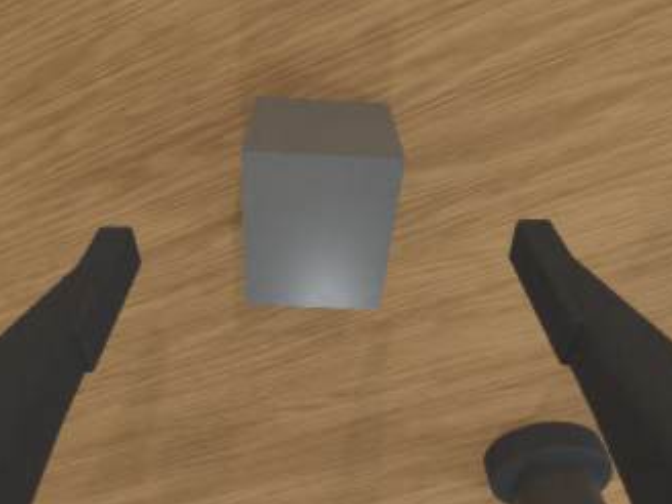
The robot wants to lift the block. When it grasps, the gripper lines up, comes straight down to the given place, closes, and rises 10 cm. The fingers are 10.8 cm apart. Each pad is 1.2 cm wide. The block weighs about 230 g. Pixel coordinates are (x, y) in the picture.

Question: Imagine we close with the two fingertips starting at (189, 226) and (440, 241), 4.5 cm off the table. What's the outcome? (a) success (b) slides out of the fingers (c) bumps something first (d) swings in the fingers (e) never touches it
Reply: a
